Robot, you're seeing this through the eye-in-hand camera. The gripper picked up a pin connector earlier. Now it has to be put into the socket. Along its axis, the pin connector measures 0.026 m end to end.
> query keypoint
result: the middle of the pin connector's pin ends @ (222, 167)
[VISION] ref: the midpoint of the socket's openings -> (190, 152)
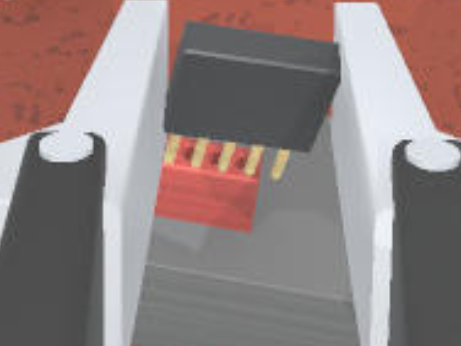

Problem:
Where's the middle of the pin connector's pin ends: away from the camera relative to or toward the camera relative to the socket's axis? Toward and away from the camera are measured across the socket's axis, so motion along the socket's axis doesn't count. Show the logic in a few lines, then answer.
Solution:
Lower end at (222, 167), socket at (190, 152)
Gap along the axis ≈ 1.1 mm
Pushed straight in, it lands at (221, 171)
Its miss has a component of 15.9 px toward the camera
Scale that way ≈ 6.77 px/mm
Offset = 15.9 / 6.77 = 2.3 mm
So: toward
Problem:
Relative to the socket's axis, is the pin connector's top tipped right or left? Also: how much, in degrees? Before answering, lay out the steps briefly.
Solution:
Lower end at (222, 167)
20 mm back along its center line: (254, 75)
If it were straight, that would be at (233, 70)
The difference has a component of 21.1 px right
At about 8.5 px/mm, that's 21.1 / 8.5 = 2.5 mm
Its top leans asin(2.5 / 20) = 7° that way, so its lower end points left
So: right, 7 deg
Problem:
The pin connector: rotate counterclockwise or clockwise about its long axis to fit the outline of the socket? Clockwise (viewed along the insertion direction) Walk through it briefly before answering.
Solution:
Across its lower end, its midline runs from (163, 159) to (280, 174)
Matched to the socket, that would run from (165, 152) to (279, 181)
So it's rolled about 7° counterclockwise
So: clockwise
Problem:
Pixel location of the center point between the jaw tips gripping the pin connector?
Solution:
(250, 70)
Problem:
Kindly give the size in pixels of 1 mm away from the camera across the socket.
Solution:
6.7
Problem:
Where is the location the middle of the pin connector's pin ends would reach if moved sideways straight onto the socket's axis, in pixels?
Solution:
(190, 147)
